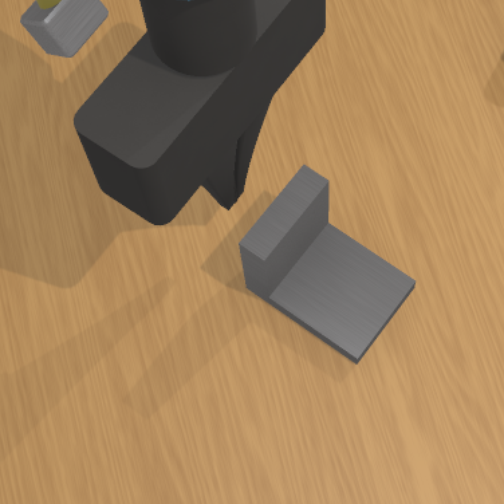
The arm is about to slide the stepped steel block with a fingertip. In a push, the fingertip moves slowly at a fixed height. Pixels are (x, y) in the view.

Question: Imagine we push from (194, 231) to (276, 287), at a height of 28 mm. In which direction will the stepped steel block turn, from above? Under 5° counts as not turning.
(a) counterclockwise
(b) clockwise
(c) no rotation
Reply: a
